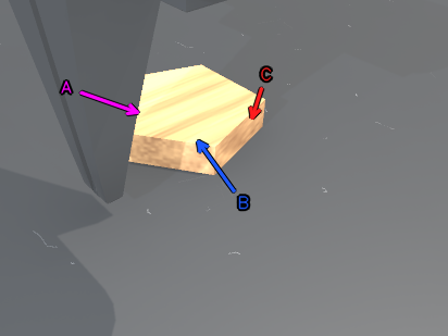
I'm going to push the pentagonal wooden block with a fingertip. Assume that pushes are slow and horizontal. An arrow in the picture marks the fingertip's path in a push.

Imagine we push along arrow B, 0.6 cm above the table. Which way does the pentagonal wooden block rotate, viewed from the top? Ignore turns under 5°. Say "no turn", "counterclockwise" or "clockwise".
no turn
